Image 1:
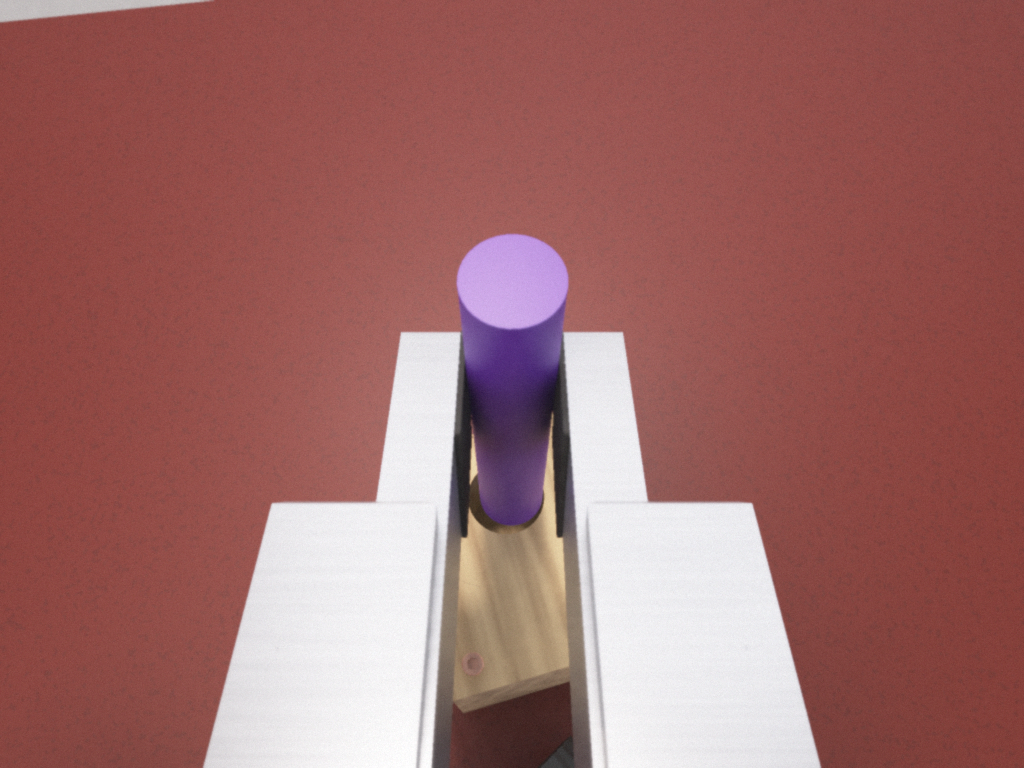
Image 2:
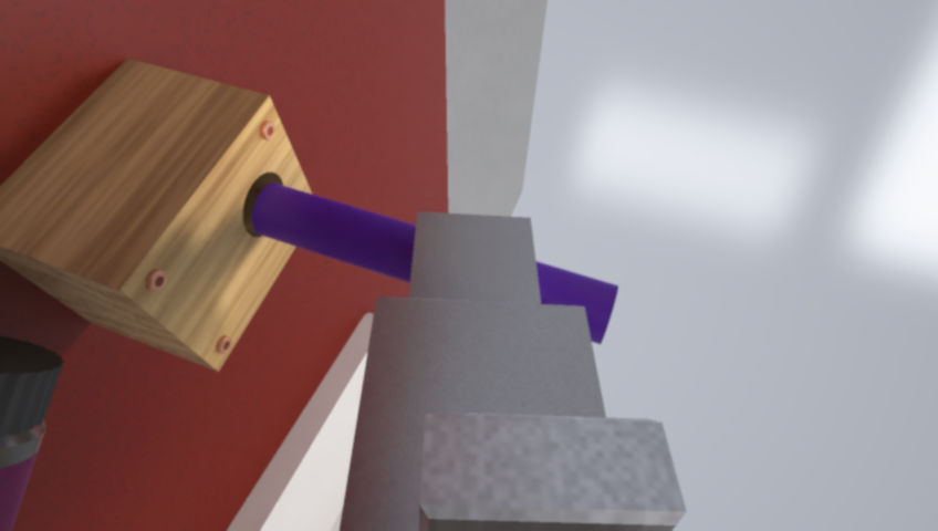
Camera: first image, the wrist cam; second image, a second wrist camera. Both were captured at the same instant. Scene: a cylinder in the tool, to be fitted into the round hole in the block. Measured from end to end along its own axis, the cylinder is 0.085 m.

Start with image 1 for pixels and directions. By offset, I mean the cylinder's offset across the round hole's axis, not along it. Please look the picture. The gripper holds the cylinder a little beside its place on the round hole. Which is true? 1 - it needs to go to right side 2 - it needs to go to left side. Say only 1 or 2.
2

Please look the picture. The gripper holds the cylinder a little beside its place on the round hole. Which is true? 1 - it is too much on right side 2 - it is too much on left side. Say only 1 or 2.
1
